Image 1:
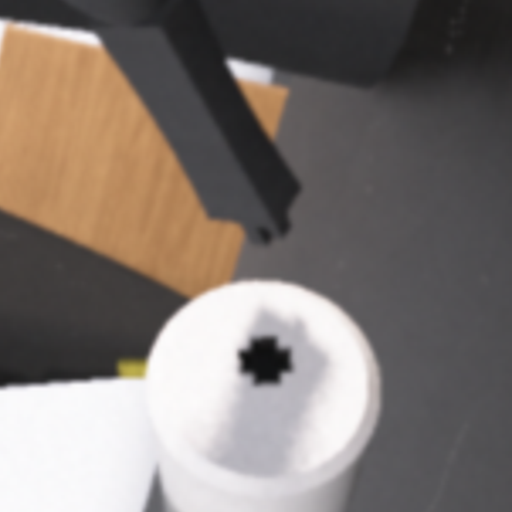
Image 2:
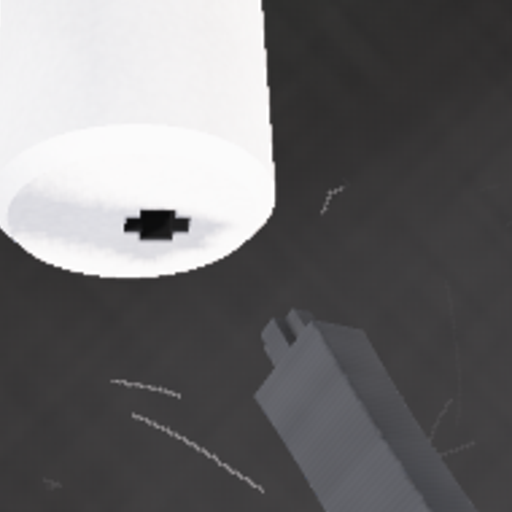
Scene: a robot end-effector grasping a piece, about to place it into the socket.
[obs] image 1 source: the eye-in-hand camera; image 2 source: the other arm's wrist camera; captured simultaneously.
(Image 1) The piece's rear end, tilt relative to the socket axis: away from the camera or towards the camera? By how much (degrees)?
15 degrees away
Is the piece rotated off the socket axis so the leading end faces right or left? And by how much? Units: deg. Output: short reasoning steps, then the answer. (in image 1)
Leading end at [270, 230]
30 mm back along its center line: [155, 34]
If it were straight, that would be at [279, 76]
The difference has a component of 129.8 px left
At about 10.62 px/mm, that's 129.8 / 10.62 = 12.2 mm
Its rear end leans asin(12.2 / 30) = 24° that way, so its leading end points right
Answer: 24 degrees right
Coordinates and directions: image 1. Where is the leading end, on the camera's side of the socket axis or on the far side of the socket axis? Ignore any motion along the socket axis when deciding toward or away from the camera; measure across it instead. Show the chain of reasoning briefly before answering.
Image 1: leading end at [270, 230], socket at [265, 360]
Image 2: leading end at [286, 329], socket at [157, 225]
Let g be the gap along the axis, d the offset away from image 1's camera, and s the offset to the right in image 1
s ≈ -0.3 mm
In image 1 it looks 14.8 mm out along the axis: 0.38 g + 0.93 d = 14.8
In image 2 it looks 9.8 mm out along the axis: 0.88 g + 0.09 d + 0.47 s = 9.8
Solving: g = 10.1 mm, d = 11.8 mm
Answer: far side
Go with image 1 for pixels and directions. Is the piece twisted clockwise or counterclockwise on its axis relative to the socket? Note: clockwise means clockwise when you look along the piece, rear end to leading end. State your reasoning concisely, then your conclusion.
Across its leading end, its midline runs from [259, 246] to [280, 213]
Matched to the socket, that would run from [270, 246] to [269, 214]
So it's rolled about 30° clockwise
Answer: clockwise
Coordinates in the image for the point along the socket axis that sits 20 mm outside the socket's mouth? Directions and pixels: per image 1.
[269, 286]
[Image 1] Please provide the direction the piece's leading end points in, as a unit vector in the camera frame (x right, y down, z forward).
[0.51, 0.62, 0.60]
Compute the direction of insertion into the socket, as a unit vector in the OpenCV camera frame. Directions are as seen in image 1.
[0.16, 0.44, 0.88]
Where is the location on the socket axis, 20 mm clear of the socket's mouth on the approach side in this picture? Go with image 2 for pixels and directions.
[162, 428]
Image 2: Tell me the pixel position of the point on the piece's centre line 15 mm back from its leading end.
[361, 451]
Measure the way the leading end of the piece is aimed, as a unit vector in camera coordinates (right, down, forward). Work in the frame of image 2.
[-0.29, -0.70, 0.65]
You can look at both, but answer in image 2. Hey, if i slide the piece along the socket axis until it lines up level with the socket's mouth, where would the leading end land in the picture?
[279, 230]
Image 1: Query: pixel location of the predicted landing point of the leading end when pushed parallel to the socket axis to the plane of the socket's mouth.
[267, 270]
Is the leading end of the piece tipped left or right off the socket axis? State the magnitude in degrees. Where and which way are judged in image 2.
19 degrees left
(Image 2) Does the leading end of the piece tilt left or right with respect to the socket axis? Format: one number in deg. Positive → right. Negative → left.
-19
